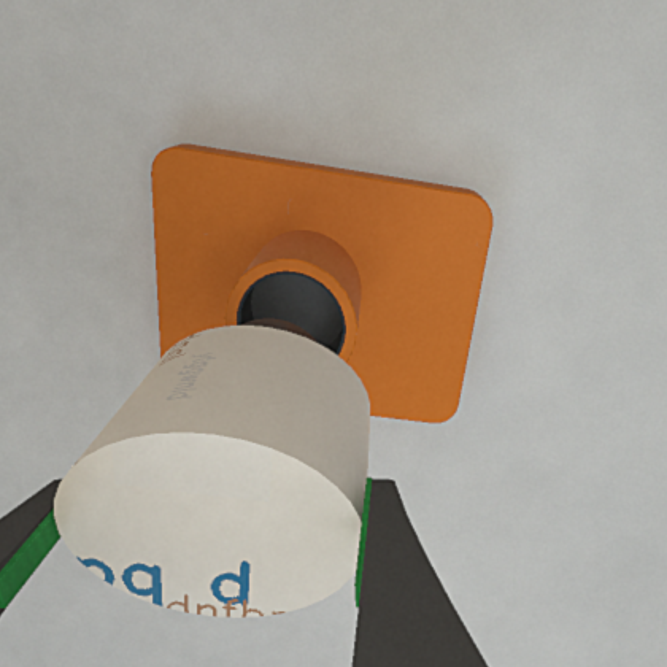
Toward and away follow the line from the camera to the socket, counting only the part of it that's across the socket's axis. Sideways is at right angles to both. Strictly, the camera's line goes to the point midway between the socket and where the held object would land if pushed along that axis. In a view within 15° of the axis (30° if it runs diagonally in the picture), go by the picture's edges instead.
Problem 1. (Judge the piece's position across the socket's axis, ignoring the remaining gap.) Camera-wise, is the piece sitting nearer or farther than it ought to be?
farther
